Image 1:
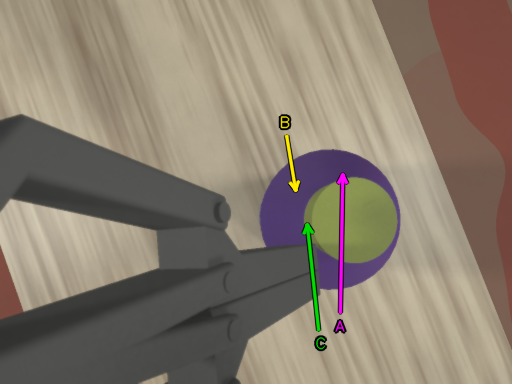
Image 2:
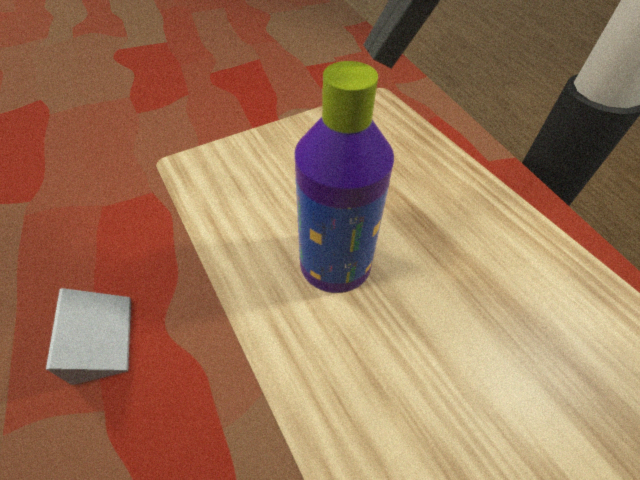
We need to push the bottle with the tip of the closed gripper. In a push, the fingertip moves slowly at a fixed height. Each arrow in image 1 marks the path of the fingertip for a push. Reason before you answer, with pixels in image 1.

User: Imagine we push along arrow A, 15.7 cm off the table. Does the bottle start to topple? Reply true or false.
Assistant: Center of mass: (316, 218)
Path: (340, 312) to (342, 174)
The push is 15.7 cm up, and the edge of the base is 3.0 cm past the center of mass.
Tipping takes table friction over about 0.2, and most tables have more.
Answer: true
